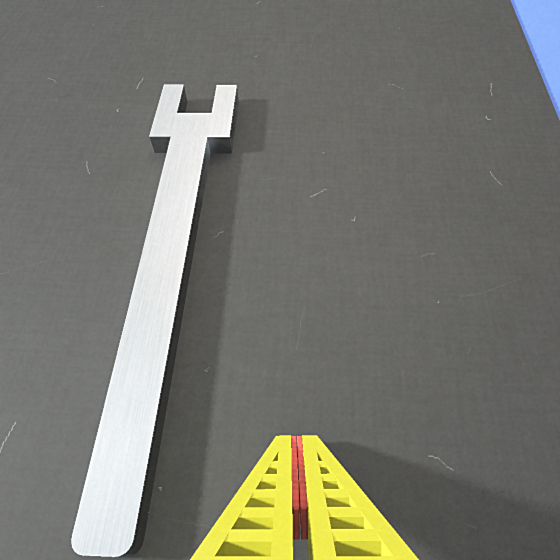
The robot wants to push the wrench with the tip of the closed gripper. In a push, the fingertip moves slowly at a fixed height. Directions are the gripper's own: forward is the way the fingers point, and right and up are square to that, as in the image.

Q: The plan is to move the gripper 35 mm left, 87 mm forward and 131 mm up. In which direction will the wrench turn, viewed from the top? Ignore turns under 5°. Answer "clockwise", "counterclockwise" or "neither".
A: counterclockwise

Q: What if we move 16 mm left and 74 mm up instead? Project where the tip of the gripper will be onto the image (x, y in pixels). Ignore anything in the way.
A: (238, 199)

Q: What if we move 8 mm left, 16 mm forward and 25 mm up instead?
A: (270, 352)
